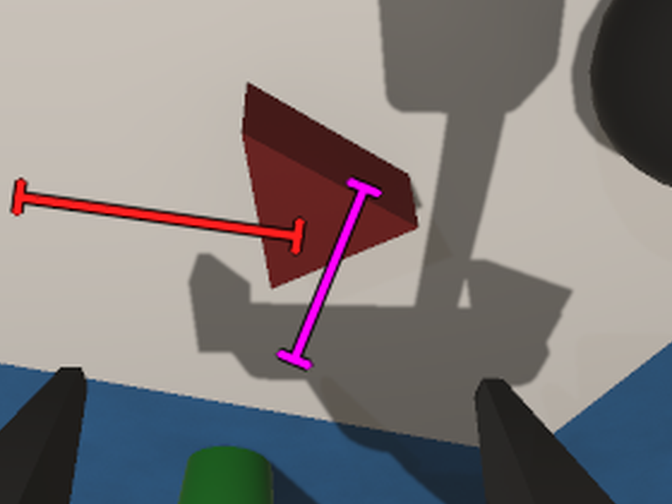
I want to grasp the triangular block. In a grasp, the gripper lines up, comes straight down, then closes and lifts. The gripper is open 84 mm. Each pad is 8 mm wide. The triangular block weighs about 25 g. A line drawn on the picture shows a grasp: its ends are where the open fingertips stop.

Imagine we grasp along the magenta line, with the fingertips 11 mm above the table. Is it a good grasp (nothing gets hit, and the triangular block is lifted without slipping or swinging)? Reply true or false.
false
